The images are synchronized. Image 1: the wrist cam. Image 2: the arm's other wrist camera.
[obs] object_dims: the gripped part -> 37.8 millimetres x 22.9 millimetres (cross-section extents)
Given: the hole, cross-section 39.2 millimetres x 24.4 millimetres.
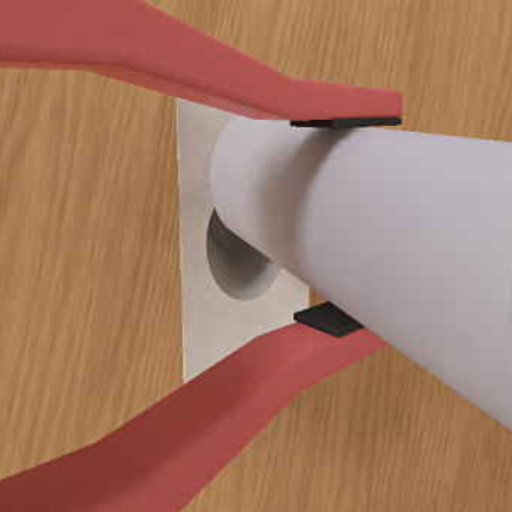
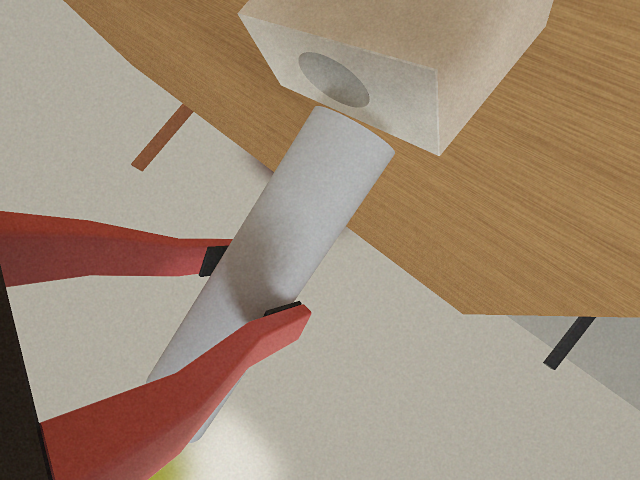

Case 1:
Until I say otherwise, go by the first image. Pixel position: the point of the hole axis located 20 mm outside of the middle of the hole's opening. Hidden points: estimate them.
(252, 257)
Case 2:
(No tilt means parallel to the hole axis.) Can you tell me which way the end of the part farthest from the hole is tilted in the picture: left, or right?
Right
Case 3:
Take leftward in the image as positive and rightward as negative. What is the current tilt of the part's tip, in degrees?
12°
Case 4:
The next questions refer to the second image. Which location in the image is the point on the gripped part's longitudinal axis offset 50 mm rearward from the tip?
(279, 242)
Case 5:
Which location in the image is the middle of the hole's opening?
(332, 80)
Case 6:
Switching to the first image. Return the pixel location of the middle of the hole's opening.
(247, 242)
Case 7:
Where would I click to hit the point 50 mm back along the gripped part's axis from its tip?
(313, 200)
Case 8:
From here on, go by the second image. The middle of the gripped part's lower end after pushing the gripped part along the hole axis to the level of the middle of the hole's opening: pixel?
(378, 99)
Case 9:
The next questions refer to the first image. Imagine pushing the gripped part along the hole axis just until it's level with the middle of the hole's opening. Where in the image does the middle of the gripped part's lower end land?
(247, 170)
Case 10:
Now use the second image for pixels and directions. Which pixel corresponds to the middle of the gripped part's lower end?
(352, 130)
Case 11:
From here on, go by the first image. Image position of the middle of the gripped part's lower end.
(250, 175)
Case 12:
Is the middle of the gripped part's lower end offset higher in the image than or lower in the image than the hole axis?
higher
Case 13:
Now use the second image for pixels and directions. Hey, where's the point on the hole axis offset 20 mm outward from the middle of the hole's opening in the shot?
(300, 118)
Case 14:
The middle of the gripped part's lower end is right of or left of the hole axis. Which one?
right
